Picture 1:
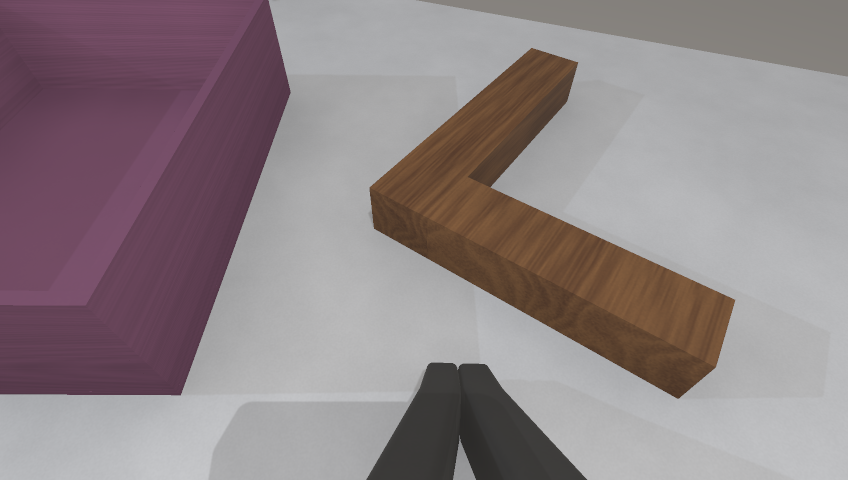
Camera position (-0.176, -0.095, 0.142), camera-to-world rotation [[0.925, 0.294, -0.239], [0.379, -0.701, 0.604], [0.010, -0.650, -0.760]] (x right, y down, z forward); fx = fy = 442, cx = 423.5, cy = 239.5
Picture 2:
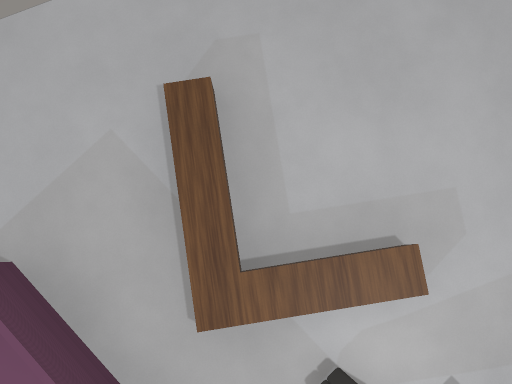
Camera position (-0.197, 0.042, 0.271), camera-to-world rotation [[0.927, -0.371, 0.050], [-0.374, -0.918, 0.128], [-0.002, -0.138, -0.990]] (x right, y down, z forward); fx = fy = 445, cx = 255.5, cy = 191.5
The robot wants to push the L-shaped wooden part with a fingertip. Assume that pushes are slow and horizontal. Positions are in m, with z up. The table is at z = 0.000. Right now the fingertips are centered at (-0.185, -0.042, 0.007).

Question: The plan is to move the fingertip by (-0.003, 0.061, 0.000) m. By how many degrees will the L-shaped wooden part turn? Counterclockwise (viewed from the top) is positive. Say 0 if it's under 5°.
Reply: 0

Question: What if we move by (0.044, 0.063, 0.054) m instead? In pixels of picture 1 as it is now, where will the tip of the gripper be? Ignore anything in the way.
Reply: (693, 169)

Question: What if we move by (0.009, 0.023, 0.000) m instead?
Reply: (506, 340)

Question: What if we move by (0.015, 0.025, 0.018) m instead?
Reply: (534, 310)
